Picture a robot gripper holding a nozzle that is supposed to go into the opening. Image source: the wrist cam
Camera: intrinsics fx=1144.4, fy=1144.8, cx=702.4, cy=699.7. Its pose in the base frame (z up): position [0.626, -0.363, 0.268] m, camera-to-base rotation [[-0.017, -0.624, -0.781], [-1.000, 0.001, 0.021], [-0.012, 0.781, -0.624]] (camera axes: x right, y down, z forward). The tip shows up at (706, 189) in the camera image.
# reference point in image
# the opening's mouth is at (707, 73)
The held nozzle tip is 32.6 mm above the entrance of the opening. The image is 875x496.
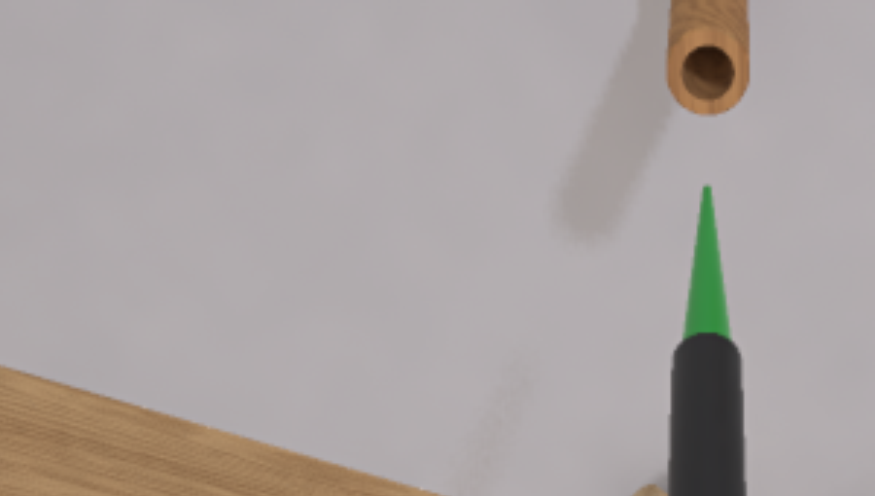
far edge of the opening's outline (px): (707, 100)
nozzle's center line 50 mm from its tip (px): (706, 380)
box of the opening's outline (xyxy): [681, 45, 734, 100]
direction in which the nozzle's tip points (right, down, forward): [0.00, -0.78, 0.62]
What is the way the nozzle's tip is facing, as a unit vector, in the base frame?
[0.00, 0.01, -1.00]
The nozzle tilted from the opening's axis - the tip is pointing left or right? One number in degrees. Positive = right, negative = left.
-1
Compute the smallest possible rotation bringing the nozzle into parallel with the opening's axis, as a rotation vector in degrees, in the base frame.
[-1, 0, 0]
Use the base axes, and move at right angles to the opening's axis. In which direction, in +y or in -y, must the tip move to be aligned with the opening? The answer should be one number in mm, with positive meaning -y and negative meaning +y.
-0.1
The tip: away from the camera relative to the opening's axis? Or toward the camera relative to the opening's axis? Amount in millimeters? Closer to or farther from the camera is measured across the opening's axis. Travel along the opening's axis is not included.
away, 3.8 mm
